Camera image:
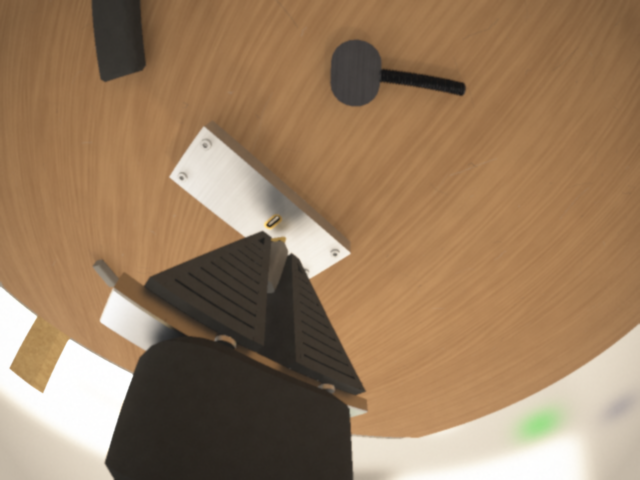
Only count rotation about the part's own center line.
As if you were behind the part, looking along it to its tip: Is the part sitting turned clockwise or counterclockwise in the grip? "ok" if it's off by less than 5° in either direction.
clockwise
